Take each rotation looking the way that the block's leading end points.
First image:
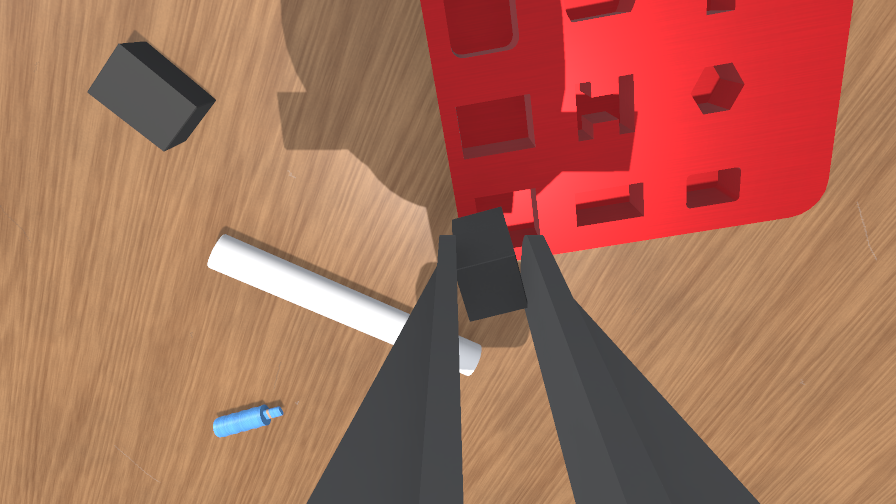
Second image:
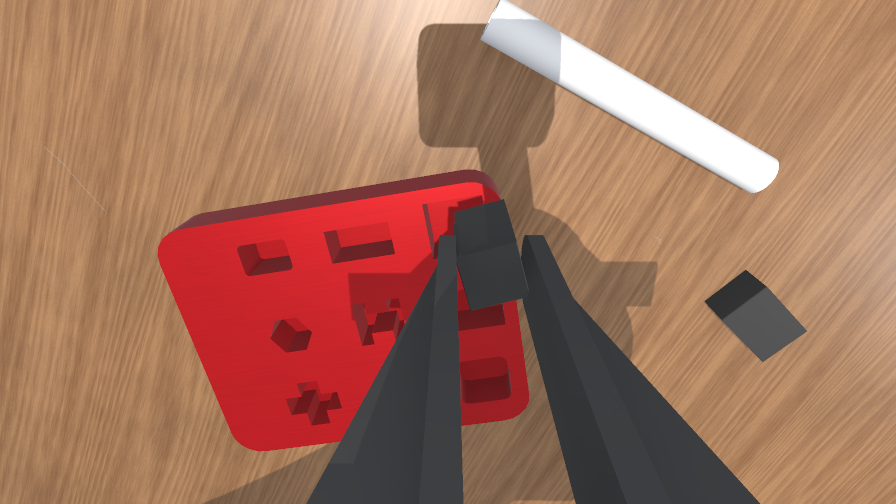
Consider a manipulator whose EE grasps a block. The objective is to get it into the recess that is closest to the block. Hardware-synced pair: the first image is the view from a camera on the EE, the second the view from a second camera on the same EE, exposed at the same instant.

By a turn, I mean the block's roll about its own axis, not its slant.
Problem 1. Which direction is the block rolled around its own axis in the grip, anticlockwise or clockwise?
anticlockwise
